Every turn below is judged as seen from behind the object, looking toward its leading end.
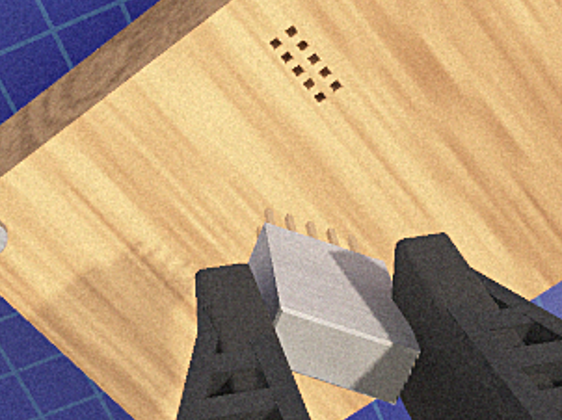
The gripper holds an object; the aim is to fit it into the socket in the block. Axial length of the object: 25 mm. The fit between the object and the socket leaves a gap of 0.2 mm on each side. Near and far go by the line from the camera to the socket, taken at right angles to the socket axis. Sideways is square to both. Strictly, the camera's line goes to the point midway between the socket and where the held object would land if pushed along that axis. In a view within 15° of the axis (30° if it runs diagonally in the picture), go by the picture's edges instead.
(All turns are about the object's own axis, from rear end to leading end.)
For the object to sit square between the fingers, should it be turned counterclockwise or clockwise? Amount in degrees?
24 degrees counterclockwise
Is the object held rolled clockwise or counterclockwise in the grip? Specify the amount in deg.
24 degrees clockwise
